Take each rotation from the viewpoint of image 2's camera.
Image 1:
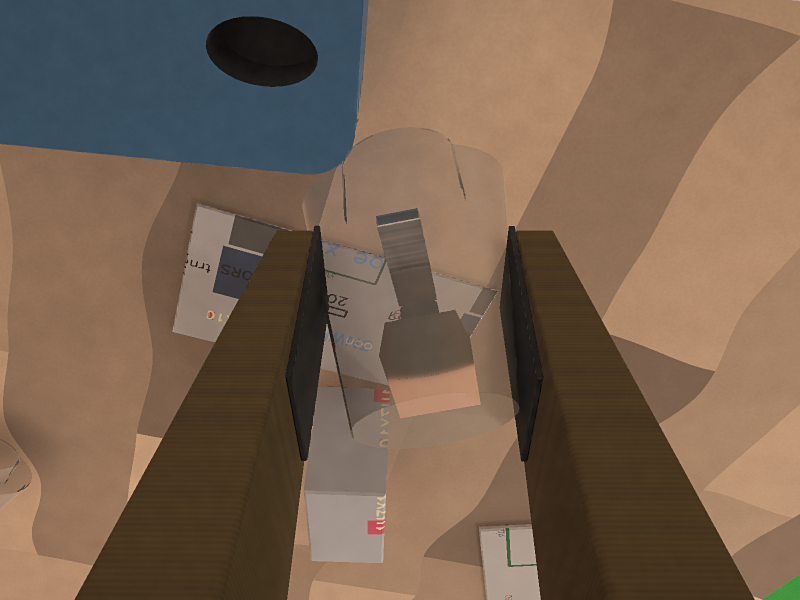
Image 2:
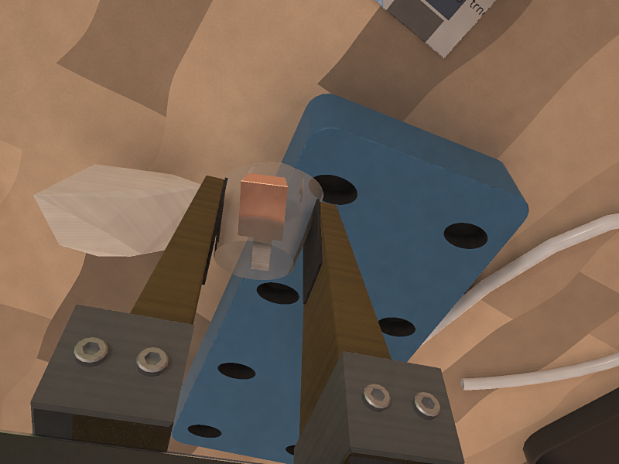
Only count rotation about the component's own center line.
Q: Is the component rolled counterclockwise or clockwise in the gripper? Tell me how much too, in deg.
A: counterclockwise, 9°

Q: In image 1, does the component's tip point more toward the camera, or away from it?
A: away
